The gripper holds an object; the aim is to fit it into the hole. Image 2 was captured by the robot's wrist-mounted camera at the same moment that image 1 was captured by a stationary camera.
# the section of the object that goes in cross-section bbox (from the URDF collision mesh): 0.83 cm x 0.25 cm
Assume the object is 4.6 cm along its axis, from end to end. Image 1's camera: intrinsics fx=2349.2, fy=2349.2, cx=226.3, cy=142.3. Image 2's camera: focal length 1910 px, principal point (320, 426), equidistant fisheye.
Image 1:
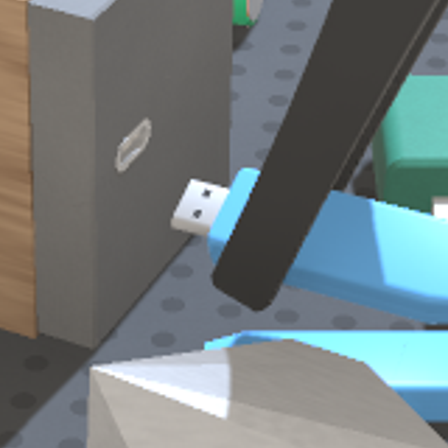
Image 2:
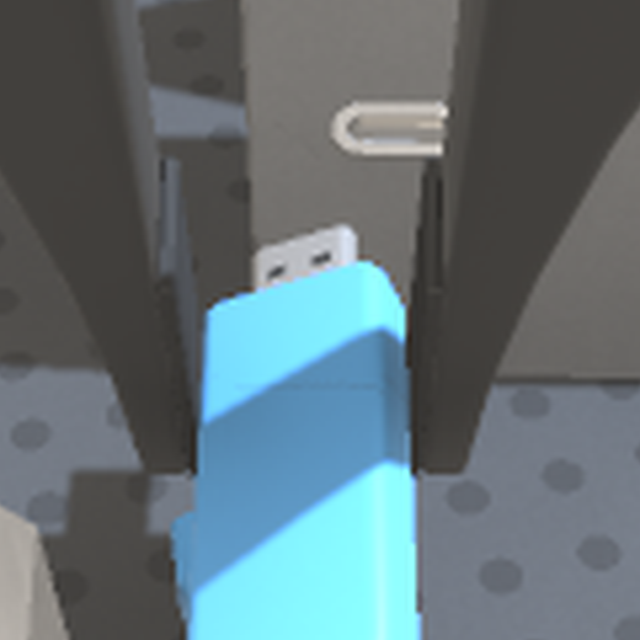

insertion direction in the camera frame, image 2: [0.03, -0.75, 0.66]

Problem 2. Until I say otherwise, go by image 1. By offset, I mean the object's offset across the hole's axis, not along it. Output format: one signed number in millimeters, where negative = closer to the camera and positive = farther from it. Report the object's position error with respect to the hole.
-4.5

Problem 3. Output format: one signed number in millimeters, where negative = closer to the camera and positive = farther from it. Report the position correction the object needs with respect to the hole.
4.5
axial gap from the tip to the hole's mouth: 11.5 mm
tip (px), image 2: (305, 246)
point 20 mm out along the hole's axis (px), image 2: (400, 304)
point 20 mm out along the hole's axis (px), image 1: (257, 179)

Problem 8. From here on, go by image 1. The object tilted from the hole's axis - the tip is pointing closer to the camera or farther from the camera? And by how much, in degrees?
closer, 1.4 degrees
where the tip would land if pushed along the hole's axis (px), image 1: (110, 182)
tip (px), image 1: (181, 203)
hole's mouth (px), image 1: (133, 145)

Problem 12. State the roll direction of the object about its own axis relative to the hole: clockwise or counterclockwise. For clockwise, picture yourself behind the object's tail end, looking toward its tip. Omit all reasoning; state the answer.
counterclockwise

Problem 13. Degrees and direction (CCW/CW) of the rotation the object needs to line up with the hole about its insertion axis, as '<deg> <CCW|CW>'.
21.5 CW
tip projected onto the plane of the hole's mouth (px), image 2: (310, 149)
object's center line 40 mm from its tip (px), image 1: (446, 273)

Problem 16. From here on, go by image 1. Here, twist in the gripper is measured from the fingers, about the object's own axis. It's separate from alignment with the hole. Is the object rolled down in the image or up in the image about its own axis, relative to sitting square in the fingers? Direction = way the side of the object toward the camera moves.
down
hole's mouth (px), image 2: (400, 129)
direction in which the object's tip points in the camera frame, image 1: [-0.92, -0.23, 0.32]
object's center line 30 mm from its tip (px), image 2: (302, 558)

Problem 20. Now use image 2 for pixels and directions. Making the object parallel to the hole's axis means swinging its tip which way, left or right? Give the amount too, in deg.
right, 1.7 degrees

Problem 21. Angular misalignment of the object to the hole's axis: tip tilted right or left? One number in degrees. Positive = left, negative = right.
1.7
